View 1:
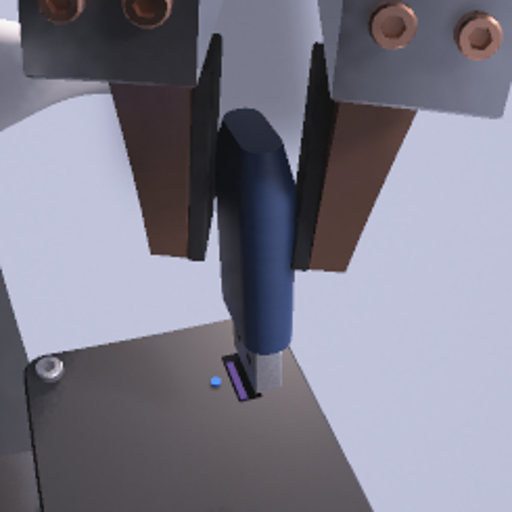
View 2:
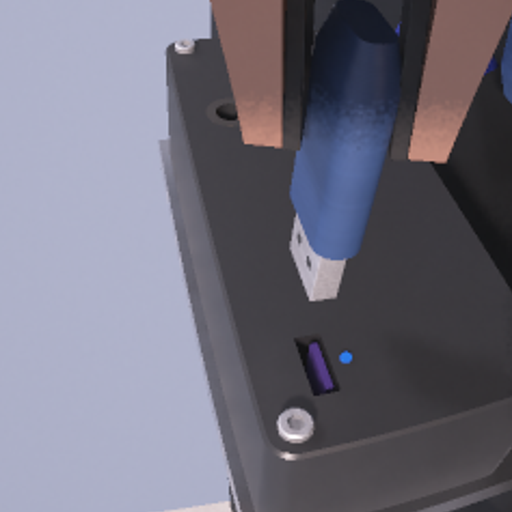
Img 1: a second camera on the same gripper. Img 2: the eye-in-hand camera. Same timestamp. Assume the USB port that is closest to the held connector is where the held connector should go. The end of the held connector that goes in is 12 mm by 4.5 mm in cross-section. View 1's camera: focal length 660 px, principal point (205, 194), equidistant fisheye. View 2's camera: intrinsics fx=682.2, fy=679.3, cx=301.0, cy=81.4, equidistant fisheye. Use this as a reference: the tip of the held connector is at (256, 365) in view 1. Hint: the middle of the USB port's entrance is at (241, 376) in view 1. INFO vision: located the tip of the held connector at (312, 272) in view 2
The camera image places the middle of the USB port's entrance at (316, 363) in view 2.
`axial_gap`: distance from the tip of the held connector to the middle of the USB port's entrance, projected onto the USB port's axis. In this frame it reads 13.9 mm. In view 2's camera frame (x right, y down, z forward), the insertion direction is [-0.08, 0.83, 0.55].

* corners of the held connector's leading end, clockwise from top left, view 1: (233, 344), (257, 337), (281, 387), (255, 394)
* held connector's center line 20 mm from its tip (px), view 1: (255, 280)
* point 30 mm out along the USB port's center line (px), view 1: (246, 260)
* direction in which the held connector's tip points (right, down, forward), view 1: [0.06, 0.81, 0.58]
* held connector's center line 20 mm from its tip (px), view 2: (332, 181)
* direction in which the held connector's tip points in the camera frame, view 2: [-0.13, 0.83, 0.54]
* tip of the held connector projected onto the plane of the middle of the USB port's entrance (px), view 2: (305, 321)
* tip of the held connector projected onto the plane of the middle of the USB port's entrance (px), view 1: (253, 412)
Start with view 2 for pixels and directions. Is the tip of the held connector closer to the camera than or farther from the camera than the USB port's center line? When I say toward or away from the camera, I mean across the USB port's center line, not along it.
farther
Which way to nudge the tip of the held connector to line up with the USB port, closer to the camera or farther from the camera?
closer
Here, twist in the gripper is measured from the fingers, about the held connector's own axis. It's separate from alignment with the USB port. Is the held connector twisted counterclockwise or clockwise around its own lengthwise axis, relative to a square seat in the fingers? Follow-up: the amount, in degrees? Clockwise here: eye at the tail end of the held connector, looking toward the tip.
23 degrees counterclockwise
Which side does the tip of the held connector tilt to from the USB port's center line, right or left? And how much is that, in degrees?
3 degrees left
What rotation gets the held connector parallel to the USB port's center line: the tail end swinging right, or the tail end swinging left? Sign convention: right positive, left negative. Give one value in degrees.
-3
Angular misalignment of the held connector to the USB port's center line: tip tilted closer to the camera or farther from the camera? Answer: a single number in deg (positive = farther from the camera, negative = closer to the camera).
-1
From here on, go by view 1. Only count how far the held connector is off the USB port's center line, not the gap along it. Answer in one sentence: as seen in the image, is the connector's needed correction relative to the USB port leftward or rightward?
Its needed correction is leftward.
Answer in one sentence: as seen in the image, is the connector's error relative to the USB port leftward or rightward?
Its error is rightward.
